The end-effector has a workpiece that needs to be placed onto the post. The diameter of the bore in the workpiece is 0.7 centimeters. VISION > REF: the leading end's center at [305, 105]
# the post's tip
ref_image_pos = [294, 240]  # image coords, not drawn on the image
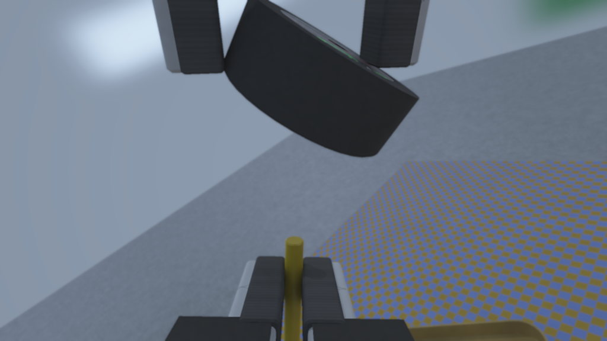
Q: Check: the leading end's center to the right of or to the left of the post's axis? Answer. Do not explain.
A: right
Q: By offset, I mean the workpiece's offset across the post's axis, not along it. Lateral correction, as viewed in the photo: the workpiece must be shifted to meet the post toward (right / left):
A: Left
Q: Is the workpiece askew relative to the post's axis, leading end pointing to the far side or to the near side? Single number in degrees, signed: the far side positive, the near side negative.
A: 14
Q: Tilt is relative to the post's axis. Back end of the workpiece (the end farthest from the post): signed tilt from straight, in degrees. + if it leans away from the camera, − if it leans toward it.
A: -14°
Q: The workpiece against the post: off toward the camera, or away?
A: away
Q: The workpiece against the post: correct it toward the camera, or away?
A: toward the camera
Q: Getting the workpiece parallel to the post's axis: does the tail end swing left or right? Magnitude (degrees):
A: 27° left
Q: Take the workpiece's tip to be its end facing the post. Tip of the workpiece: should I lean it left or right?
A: Right.
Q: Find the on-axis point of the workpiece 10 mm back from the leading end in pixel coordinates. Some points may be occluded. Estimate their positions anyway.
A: [322, 74]
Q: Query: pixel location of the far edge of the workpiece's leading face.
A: [311, 88]
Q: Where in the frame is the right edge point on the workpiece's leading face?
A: [374, 143]
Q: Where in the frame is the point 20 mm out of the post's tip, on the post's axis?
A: [296, 179]
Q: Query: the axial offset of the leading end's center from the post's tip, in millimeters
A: 41
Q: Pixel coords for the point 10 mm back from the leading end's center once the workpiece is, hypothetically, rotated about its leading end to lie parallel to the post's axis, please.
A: [306, 69]
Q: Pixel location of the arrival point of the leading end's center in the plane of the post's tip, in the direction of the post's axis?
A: [300, 231]
